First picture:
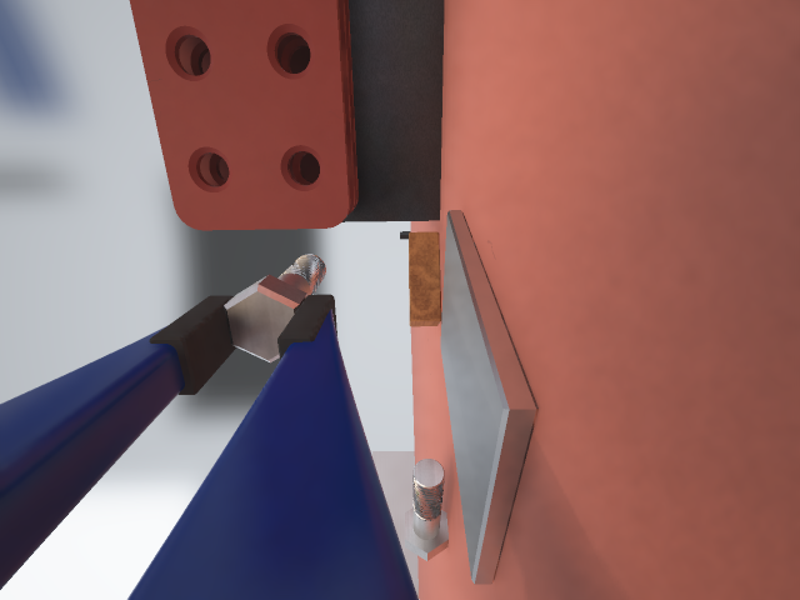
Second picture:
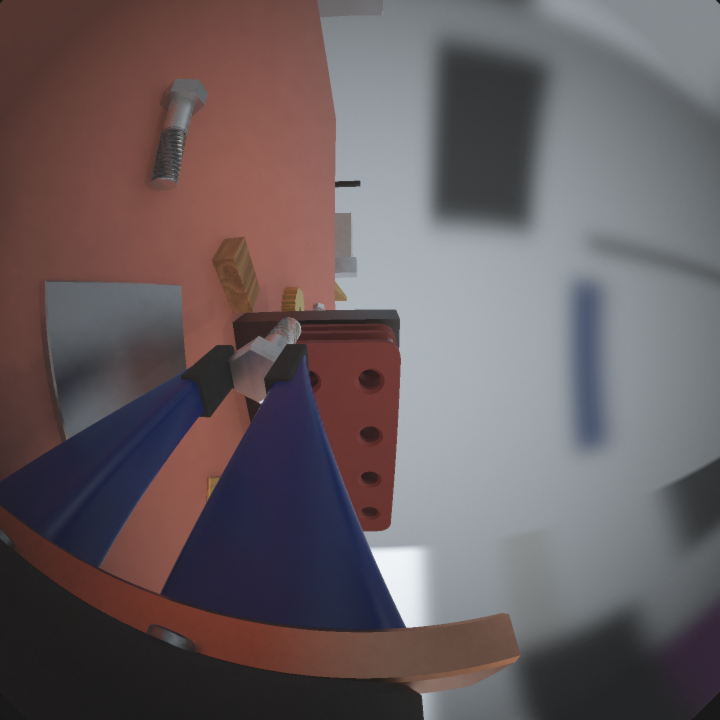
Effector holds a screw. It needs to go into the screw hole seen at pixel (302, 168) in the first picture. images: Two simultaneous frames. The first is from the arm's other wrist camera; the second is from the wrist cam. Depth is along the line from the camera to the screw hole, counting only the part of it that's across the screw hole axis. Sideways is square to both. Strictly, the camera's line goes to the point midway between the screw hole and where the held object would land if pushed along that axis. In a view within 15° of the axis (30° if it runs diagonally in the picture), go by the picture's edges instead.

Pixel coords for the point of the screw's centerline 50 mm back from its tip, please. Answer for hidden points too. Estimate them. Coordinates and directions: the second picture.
(256, 373)
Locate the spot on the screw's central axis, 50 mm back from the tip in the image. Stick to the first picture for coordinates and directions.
(265, 323)
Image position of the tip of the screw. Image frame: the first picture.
(311, 268)
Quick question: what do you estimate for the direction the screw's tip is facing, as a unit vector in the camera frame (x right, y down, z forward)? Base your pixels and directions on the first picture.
[0.01, -0.35, 0.94]
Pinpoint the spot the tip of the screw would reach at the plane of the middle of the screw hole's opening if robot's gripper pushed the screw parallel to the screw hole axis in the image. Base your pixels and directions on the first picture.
(318, 259)
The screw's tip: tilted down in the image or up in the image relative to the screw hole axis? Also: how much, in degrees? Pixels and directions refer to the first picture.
0°
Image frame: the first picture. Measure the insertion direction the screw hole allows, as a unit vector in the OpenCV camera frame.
[0.01, -0.35, 0.94]
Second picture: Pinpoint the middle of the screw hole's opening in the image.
(306, 381)
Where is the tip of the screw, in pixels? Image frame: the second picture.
(289, 328)
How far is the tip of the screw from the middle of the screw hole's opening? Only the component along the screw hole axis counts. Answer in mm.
14 mm
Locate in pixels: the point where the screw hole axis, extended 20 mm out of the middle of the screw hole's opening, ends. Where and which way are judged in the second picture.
(300, 399)
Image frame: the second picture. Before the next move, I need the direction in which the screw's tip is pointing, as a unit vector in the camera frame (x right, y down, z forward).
[0.01, -0.35, 0.94]
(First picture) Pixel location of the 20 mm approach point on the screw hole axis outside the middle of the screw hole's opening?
(287, 170)
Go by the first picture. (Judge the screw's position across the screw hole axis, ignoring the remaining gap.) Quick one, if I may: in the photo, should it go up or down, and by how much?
Up, 35 mm
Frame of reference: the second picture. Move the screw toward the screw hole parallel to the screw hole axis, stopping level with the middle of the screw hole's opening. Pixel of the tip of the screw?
(295, 320)
